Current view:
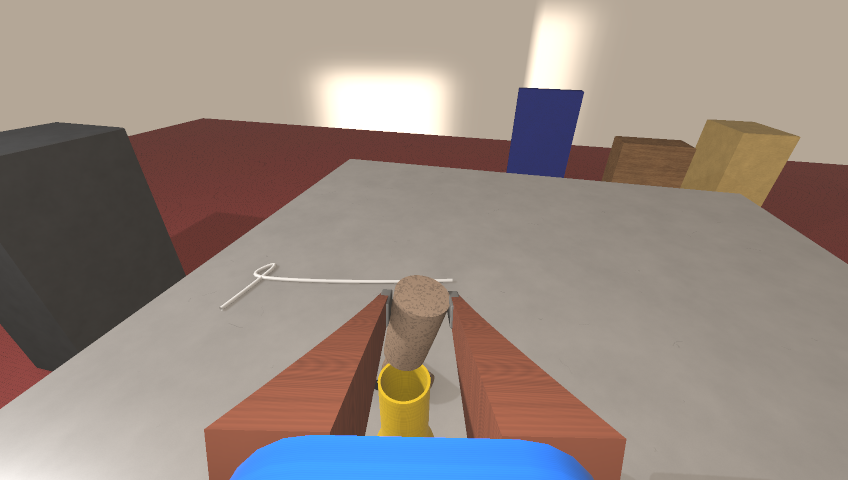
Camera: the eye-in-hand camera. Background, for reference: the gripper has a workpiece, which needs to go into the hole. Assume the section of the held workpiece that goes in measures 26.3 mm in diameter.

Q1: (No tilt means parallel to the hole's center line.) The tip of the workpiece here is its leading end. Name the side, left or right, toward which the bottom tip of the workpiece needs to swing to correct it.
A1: right

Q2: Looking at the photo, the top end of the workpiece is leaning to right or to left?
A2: right

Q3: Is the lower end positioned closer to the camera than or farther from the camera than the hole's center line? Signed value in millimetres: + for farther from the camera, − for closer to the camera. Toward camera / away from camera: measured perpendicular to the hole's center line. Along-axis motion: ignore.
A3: 4.2

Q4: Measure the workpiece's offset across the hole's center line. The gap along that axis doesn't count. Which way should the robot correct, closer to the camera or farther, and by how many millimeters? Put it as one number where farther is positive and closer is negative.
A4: -4.2 mm

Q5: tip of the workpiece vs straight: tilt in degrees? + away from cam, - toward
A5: +5.6°

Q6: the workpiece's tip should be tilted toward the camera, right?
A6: yes

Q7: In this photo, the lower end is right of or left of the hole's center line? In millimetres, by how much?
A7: right, 0.6 mm

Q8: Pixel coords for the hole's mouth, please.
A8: (404, 379)

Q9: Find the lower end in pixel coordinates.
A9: (404, 351)

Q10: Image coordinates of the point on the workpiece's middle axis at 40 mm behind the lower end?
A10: (420, 302)

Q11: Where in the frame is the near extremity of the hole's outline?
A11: (404, 401)

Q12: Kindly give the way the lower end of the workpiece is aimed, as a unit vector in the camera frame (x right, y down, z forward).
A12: [-0.22, 0.80, 0.56]

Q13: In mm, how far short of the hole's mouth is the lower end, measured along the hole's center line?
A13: 18.5 mm

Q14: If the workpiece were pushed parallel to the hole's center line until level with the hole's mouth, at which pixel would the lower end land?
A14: (405, 373)

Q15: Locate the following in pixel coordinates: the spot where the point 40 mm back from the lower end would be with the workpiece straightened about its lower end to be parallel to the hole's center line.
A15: (404, 296)

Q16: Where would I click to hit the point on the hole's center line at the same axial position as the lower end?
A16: (403, 357)

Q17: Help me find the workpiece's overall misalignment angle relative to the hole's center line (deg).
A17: 12.7 deg
